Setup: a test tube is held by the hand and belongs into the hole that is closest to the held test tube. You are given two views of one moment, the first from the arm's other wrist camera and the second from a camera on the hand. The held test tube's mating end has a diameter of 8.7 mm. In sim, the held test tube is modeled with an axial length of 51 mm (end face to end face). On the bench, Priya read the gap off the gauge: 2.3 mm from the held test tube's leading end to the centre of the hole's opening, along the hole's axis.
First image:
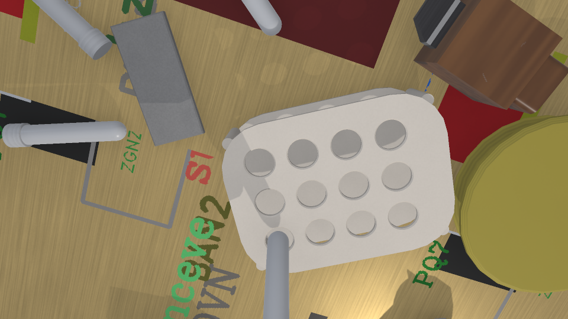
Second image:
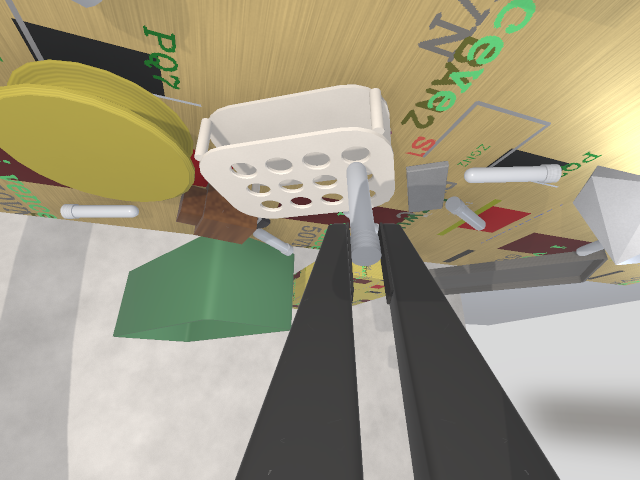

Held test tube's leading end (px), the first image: (278, 234)
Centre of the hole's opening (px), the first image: (279, 240)
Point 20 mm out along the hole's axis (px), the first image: (278, 266)
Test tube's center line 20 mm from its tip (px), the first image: (277, 274)
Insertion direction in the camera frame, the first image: [0.01, -0.28, 0.96]
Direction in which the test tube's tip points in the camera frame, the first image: [0.01, -0.59, 0.81]
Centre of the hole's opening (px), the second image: (355, 155)
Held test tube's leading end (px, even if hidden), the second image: (355, 166)
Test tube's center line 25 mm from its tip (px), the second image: (359, 204)
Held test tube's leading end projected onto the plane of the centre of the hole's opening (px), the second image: (355, 161)
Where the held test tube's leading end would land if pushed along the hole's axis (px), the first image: (278, 231)

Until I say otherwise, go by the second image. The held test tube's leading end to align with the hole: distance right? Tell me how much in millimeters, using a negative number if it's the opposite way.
0.2

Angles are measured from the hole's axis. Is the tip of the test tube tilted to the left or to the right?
The tip is tilted to the left.

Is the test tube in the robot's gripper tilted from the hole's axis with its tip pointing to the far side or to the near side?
Far side

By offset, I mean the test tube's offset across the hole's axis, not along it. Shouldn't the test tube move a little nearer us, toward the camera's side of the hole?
Yes

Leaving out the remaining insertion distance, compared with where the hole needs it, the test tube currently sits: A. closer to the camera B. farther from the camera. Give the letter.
B
